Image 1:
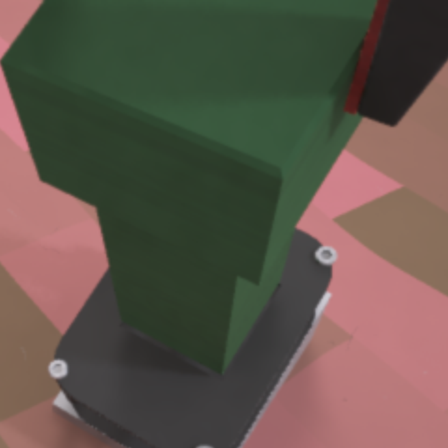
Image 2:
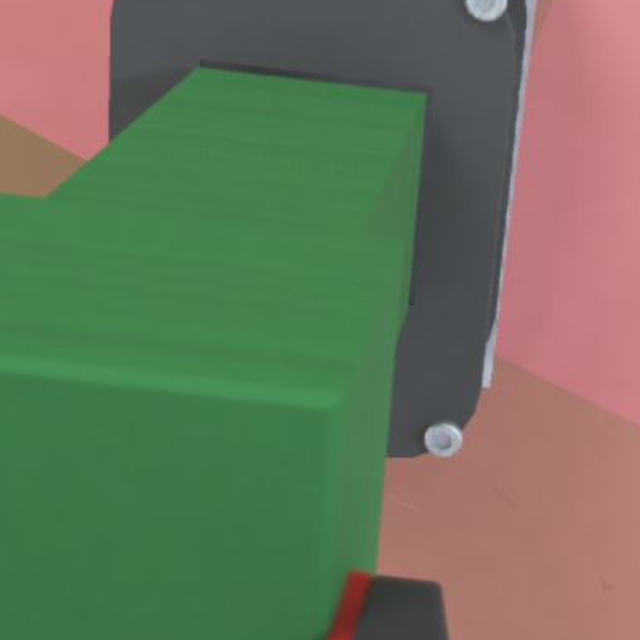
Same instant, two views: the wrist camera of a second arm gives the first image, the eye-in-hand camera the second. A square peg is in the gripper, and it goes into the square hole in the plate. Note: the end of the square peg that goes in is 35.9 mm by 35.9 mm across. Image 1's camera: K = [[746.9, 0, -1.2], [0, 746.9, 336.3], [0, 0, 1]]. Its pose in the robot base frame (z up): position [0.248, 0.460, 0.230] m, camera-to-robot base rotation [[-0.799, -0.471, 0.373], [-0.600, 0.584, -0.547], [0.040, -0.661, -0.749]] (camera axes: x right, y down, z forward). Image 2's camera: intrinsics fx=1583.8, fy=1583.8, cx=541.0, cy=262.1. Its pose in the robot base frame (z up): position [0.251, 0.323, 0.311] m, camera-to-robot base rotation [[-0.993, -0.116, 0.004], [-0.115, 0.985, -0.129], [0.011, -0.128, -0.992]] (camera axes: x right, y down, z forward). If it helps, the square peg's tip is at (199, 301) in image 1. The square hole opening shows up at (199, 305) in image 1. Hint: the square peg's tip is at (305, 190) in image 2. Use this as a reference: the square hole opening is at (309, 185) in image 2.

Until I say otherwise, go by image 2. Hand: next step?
It's lined up and straight, so guide it straight in.
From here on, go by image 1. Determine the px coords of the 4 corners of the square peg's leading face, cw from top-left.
(178, 232), (280, 280), (221, 375), (121, 320)
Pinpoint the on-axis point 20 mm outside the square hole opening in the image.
(200, 280)
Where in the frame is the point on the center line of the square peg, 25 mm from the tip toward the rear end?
(200, 268)
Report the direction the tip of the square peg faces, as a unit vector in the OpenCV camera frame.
[0.23, 0.33, 0.92]
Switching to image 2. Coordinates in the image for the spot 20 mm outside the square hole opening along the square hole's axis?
(285, 222)
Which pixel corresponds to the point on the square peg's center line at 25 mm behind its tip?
(274, 239)
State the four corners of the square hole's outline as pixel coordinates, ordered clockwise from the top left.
(200, 59), (433, 86), (414, 305), (191, 279)
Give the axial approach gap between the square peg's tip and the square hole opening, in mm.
3
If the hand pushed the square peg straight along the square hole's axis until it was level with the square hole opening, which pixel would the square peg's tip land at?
(309, 184)
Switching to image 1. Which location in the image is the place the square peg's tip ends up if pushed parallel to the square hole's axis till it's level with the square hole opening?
(199, 305)
